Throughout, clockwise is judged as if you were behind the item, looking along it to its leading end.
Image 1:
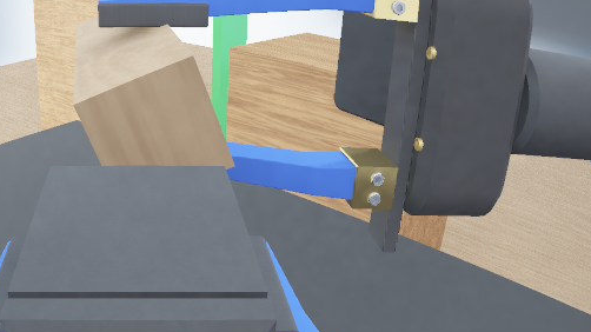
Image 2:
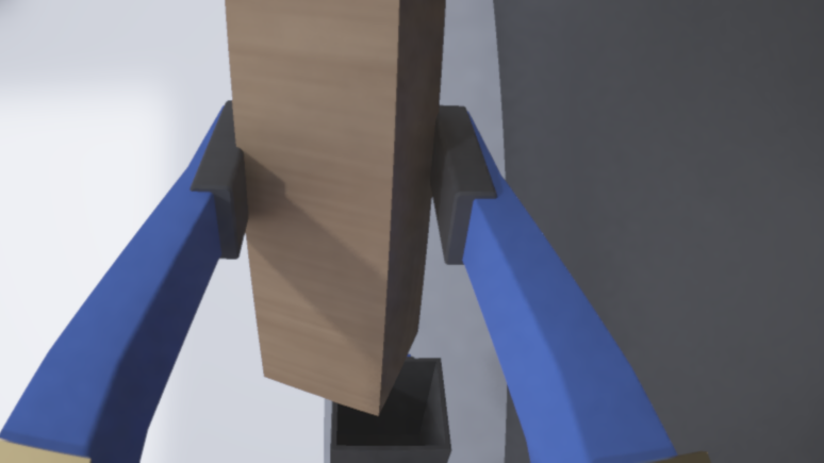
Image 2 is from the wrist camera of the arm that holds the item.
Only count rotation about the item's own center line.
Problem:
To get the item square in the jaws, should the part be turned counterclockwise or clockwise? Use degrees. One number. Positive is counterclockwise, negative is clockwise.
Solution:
22
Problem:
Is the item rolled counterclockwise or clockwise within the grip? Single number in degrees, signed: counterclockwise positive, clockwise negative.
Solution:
-22
